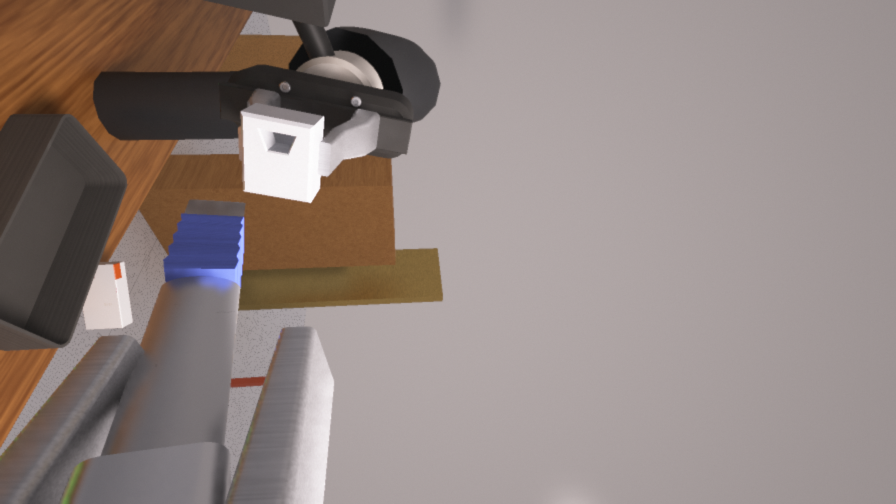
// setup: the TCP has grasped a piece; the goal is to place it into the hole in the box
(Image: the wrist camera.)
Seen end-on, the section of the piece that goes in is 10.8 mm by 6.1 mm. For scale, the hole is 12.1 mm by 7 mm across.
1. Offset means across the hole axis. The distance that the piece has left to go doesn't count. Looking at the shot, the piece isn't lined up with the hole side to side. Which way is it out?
Right
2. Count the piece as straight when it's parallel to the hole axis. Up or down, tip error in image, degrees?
Up 3°
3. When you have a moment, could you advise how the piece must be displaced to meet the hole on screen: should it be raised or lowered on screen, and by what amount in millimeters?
Lowered, 2.1 mm
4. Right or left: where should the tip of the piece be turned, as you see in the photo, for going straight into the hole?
right
